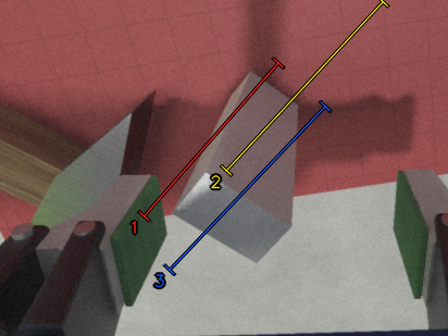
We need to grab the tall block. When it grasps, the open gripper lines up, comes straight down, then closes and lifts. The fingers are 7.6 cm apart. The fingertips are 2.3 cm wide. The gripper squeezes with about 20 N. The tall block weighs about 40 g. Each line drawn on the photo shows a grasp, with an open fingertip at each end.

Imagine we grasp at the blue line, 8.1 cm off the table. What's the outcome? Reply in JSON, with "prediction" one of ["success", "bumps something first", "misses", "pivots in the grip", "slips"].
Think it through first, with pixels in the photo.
Open fingertips: (169, 269) and (325, 106)
Way in: clear.
The fingers overlap it by 0.8 cm from their tips.
Width at the pads: 1.7 cm
Once gripped, the pads press on it head-on.
Weight: about 40 g
Center of mass: (253, 144), 0.1 cm horizontally from the middle of where it's gripped
The pads can hold that.
Answer: {"prediction": "success"}
